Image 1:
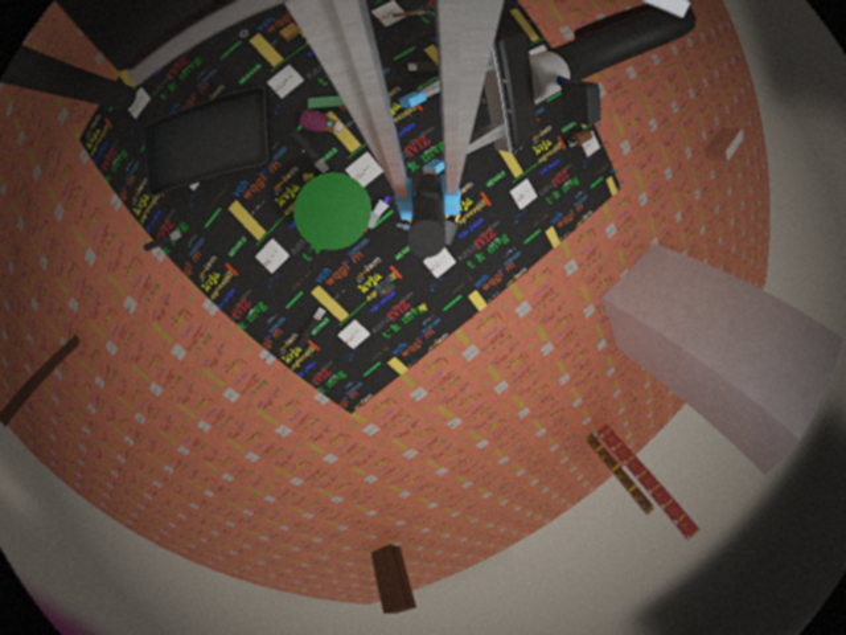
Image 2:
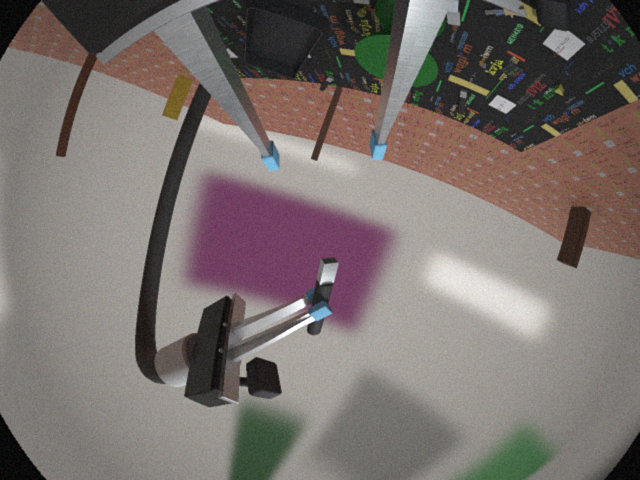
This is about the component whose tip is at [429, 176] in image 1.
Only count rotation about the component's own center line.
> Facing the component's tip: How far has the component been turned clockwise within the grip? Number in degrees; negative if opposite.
-13
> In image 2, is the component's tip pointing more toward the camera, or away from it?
toward
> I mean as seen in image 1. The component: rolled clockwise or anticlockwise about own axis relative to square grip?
clockwise
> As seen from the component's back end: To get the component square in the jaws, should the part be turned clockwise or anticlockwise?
anticlockwise
